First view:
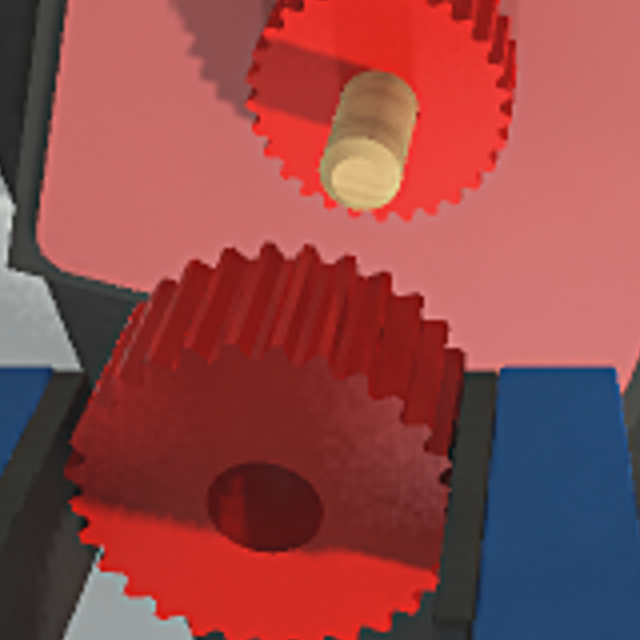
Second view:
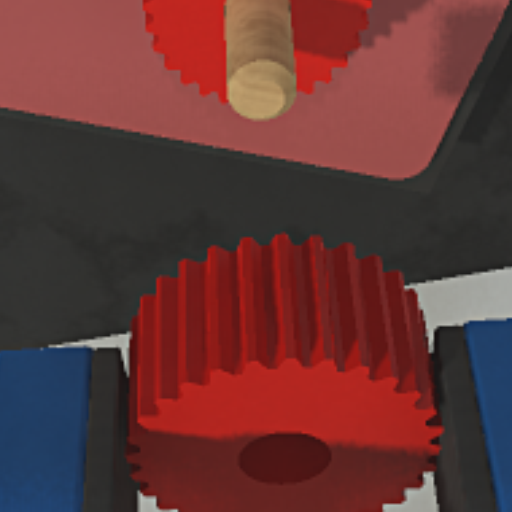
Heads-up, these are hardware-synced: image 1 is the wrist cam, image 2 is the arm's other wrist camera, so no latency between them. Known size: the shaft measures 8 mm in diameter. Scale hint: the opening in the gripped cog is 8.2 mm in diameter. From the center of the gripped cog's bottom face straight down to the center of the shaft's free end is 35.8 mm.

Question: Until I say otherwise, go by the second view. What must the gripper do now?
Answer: It's lined up and straight, so guide it straight on.
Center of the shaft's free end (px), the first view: (358, 181)
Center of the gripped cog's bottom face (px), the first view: (297, 398)
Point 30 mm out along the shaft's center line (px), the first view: (309, 356)
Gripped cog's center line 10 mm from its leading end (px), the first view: (273, 479)
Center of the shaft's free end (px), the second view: (262, 99)
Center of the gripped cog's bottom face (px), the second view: (276, 342)
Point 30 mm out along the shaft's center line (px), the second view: (274, 296)
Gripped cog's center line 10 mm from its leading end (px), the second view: (282, 428)
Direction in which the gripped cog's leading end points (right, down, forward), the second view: [-0.04, -0.84, 0.54]
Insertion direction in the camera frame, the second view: [-0.03, -0.84, 0.55]
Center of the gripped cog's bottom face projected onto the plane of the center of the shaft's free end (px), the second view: (262, 99)
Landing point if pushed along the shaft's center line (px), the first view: (358, 181)
